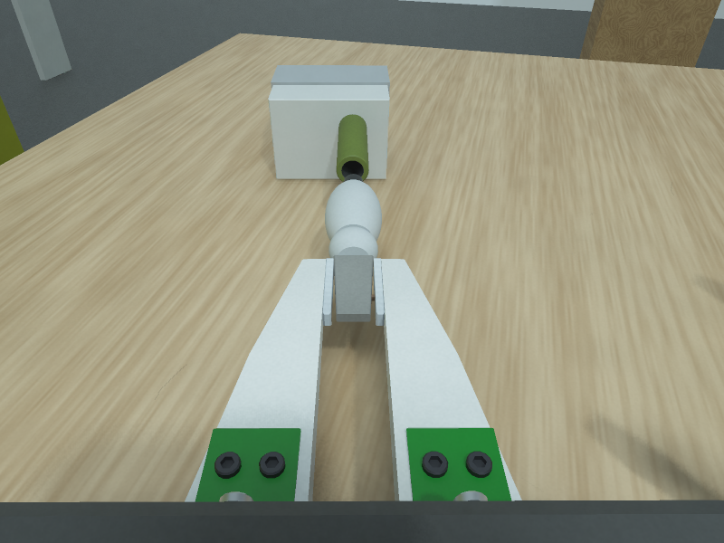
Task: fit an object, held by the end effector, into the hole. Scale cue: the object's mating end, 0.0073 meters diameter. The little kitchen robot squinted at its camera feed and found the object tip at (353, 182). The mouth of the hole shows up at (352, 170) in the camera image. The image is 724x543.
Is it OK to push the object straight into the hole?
Yes. It's lined up and straight, so slide it straight in.

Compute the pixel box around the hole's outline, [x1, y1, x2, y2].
[341, 160, 363, 180]

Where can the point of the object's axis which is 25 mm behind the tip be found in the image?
(353, 219)

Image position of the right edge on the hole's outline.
(363, 170)

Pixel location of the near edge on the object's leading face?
(353, 173)

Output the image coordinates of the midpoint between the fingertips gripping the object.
(353, 264)

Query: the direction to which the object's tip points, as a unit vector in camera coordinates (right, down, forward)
[0.00, -0.62, 0.79]

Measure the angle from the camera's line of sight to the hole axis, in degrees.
27

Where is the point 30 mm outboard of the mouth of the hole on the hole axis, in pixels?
(352, 212)

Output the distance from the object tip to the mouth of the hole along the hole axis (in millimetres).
9.3

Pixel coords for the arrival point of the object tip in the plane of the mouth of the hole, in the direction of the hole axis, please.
(353, 170)
